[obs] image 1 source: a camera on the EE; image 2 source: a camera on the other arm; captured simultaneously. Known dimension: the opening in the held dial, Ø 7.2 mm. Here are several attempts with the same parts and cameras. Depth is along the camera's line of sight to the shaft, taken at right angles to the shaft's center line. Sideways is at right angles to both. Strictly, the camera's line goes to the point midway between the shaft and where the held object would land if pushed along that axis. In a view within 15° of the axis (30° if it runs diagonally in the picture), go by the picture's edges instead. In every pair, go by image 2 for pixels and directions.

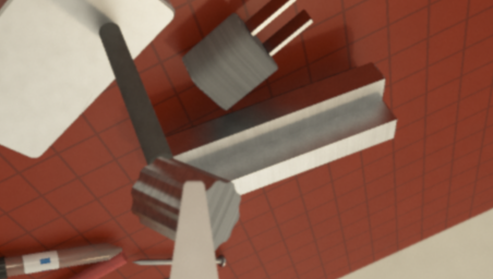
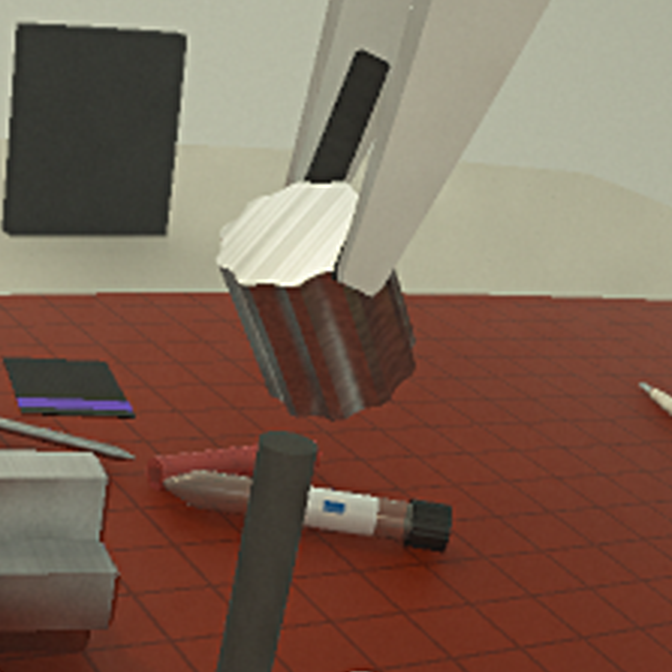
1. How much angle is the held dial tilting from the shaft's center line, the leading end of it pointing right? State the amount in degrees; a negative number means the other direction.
22

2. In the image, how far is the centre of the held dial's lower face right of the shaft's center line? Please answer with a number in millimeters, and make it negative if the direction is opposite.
4.4

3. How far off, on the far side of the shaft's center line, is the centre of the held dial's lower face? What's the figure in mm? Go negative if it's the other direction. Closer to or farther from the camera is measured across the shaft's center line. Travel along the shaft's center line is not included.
-1.5
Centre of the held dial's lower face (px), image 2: (341, 364)
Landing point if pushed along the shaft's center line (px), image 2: (324, 454)
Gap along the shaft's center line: 10.9 mm

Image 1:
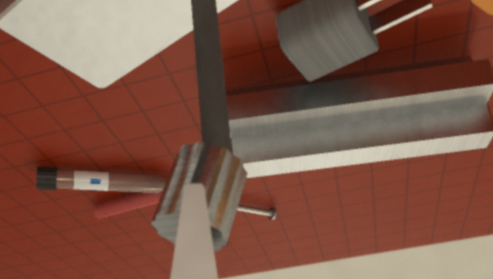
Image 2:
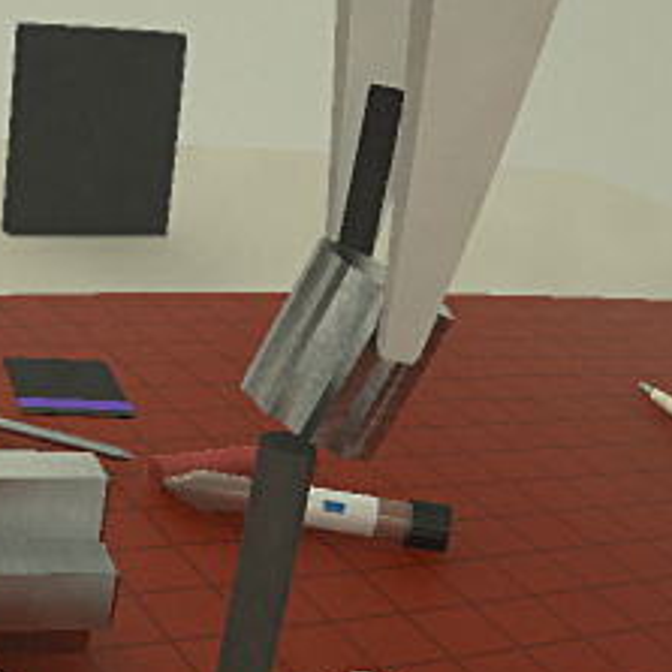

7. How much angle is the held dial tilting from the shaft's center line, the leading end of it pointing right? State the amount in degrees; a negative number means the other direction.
-19

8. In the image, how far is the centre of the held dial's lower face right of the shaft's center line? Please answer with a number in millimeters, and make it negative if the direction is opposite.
1.6
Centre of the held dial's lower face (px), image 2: (307, 418)
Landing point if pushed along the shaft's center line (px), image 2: (302, 444)
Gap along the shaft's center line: 3.1 mm

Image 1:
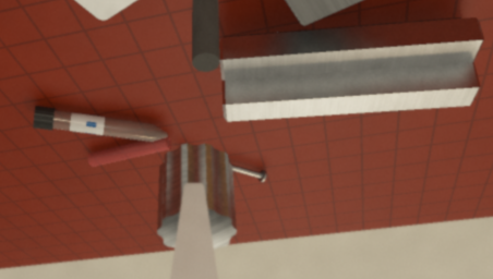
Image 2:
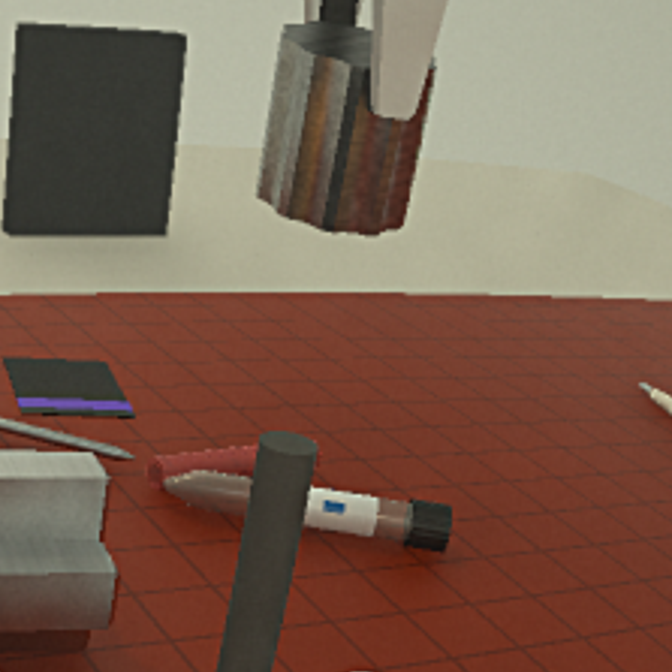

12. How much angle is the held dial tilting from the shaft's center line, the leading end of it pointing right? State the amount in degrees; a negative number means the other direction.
-3

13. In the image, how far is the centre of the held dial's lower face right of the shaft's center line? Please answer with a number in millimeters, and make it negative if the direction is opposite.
0.3

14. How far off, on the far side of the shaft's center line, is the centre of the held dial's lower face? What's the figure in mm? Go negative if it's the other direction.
6.8
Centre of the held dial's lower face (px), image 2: (330, 203)
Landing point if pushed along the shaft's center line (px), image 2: (295, 423)
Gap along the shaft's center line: 26.9 mm

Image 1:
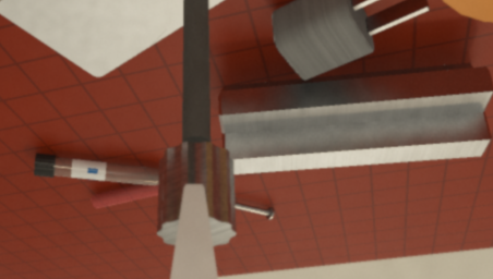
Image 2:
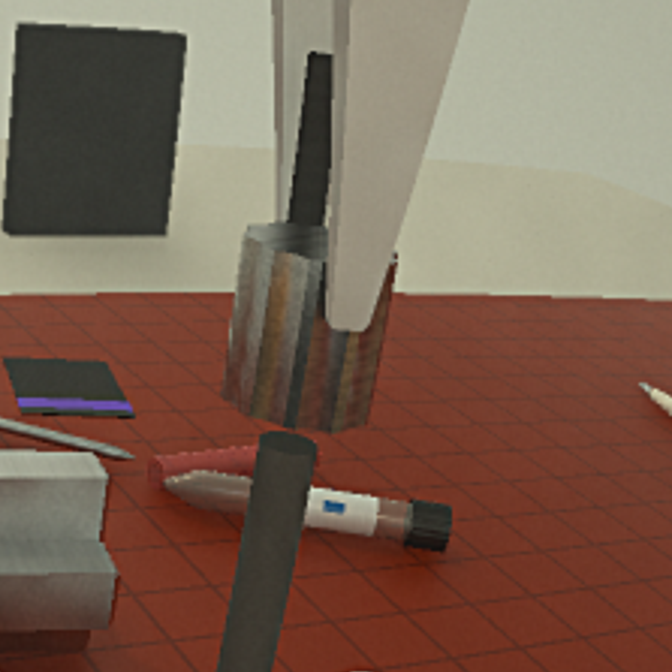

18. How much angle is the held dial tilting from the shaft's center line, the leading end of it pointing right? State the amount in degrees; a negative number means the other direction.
0

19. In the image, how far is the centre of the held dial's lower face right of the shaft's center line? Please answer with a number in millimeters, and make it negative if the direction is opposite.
0.0

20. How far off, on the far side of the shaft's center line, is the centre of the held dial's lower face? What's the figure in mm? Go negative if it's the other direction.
0.0
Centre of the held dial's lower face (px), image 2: (295, 402)
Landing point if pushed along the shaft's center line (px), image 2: (288, 442)
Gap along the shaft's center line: 4.9 mm

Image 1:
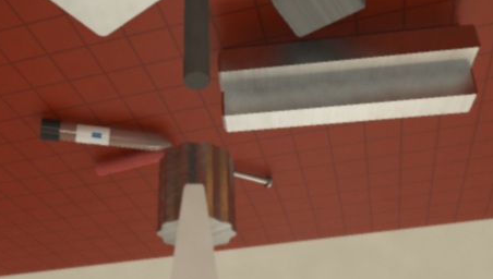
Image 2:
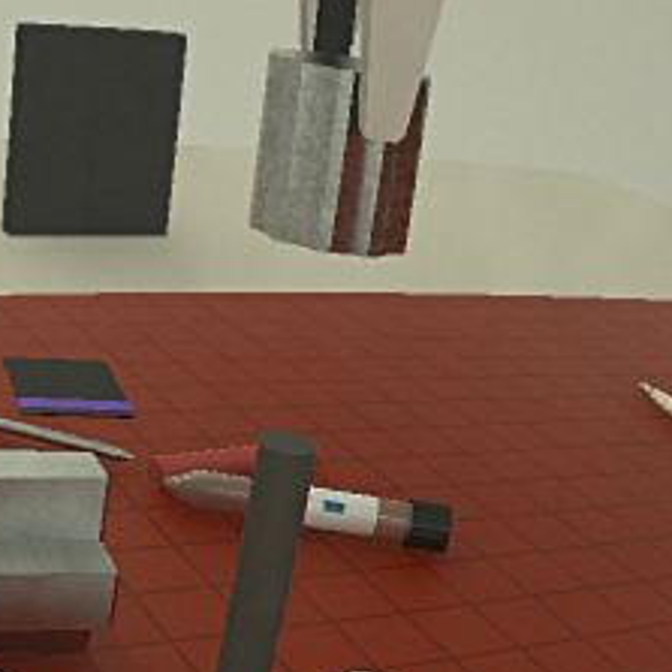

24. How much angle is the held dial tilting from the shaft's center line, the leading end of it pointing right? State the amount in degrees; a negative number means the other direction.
0

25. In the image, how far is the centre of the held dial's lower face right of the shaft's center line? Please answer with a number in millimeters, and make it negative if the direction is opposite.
0.5

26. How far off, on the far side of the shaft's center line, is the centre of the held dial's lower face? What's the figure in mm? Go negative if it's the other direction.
-1.3
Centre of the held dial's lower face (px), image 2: (327, 234)
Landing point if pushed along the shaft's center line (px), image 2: (292, 447)
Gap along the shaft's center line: 25.0 mm
